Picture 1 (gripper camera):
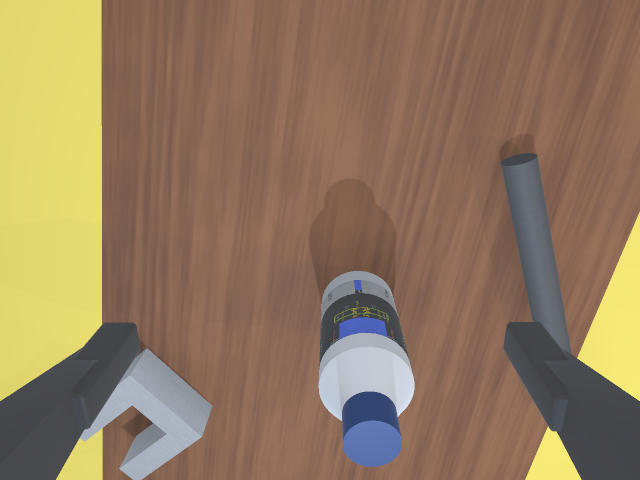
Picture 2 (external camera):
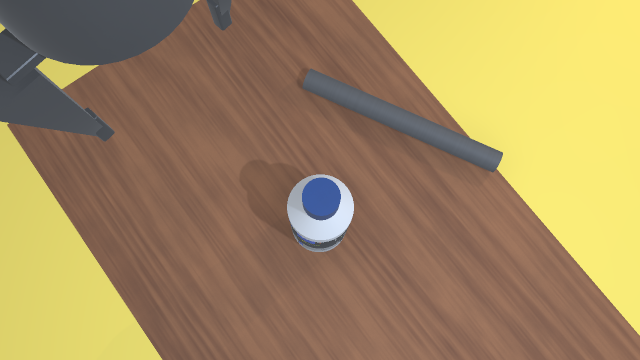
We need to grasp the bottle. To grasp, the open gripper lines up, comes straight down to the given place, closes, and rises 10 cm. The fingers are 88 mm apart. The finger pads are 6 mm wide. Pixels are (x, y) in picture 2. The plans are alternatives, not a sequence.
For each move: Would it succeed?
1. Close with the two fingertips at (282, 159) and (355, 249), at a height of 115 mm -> Yes.
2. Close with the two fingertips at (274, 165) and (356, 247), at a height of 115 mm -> Yes.
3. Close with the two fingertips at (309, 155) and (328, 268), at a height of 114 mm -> Yes.
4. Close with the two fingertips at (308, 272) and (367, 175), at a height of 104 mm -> No.
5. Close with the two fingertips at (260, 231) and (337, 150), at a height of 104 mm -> No.
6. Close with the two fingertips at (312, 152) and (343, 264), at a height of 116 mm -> Yes.
